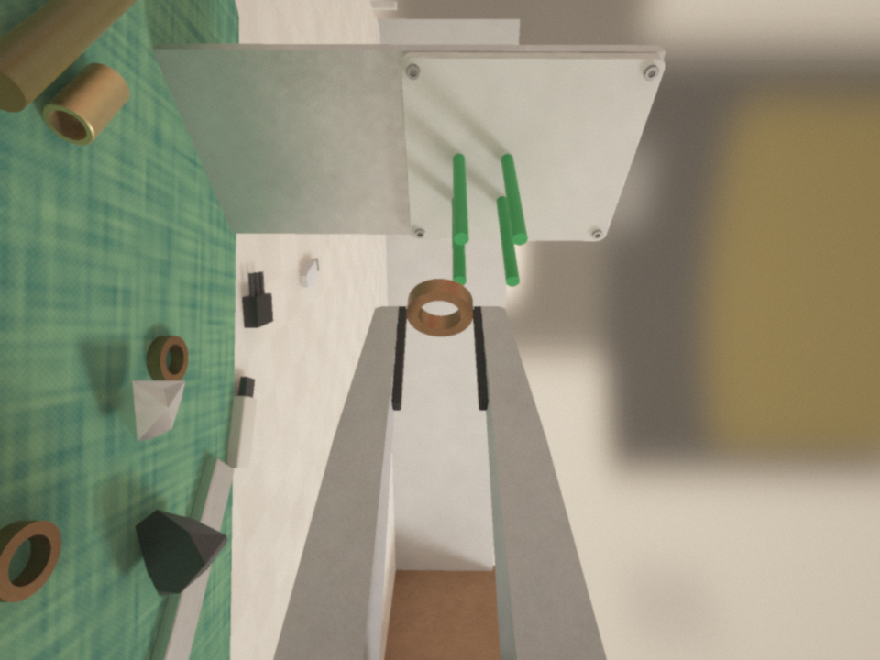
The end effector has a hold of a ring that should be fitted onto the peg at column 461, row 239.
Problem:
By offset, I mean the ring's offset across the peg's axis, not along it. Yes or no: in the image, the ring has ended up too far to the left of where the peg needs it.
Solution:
Yes
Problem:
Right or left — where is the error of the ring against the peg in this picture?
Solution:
Left
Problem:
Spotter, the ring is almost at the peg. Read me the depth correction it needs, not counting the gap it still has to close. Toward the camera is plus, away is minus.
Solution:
-11.0 mm
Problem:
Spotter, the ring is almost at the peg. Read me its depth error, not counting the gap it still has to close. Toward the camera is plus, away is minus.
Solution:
+11.0 mm
